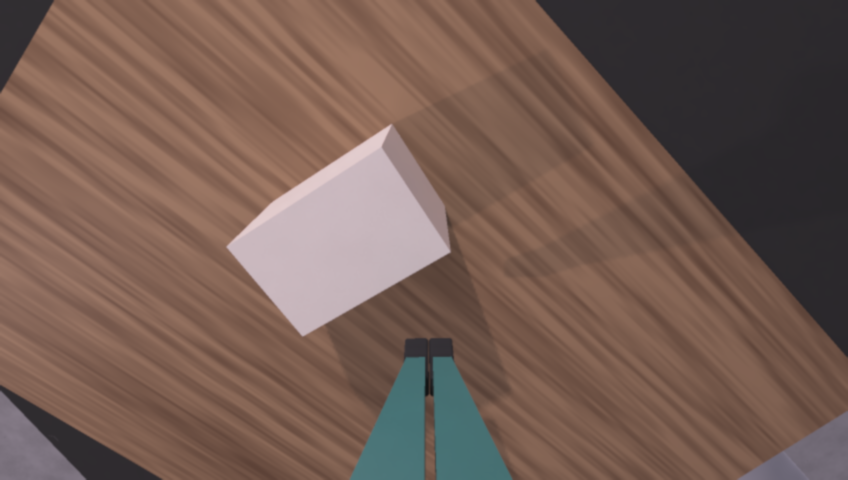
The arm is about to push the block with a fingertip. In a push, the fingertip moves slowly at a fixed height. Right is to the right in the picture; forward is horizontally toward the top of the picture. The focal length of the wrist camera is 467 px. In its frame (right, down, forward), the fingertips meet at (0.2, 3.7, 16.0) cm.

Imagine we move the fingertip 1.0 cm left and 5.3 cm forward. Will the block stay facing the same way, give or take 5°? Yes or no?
No

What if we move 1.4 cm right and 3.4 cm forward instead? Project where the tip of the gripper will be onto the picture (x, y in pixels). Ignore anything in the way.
(473, 256)

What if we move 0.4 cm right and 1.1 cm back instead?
(440, 373)
